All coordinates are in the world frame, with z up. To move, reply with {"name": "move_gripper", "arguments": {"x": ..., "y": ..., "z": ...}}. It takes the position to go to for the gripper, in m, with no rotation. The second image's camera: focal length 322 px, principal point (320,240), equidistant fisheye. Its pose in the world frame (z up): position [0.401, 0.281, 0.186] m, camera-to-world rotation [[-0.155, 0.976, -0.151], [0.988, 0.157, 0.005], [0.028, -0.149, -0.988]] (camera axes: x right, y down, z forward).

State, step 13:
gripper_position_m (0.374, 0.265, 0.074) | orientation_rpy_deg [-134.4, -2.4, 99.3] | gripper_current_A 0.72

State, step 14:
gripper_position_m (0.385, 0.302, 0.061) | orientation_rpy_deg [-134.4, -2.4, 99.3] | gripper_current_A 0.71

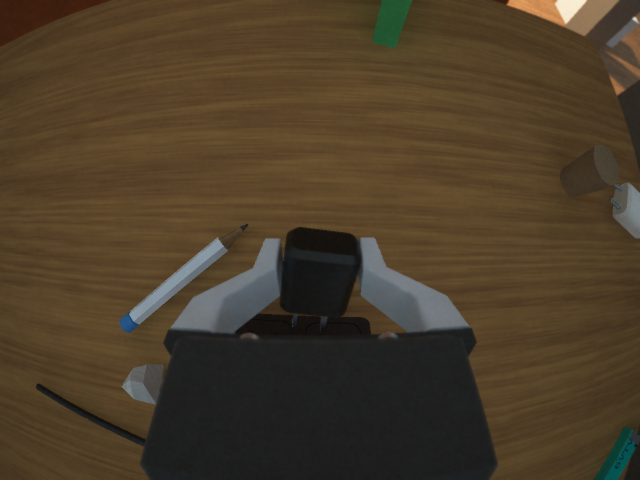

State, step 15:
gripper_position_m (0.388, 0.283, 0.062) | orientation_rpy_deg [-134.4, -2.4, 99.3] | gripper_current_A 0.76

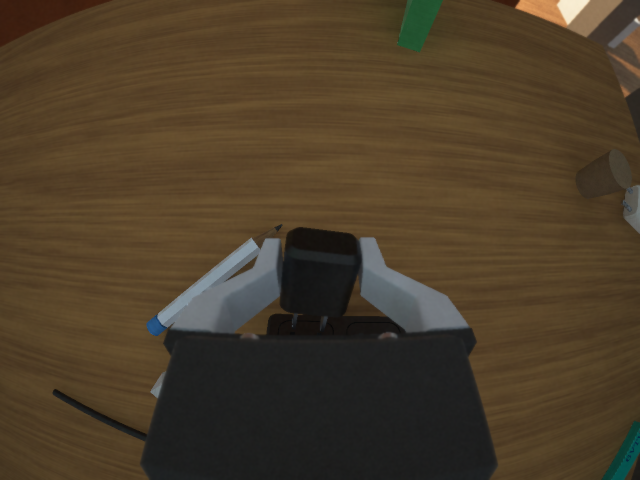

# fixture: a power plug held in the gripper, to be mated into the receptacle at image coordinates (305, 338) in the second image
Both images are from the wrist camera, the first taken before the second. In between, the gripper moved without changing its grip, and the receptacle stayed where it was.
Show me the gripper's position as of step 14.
(0.385, 0.302, 0.061)

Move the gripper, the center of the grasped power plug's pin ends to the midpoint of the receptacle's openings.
{"name": "move_gripper", "arguments": {"x": 0.395, "y": 0.283, "z": 0.056}}

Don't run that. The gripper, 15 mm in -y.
{"name": "move_gripper", "arguments": {"x": 0.388, "y": 0.268, "z": 0.062}}

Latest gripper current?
0.76 A
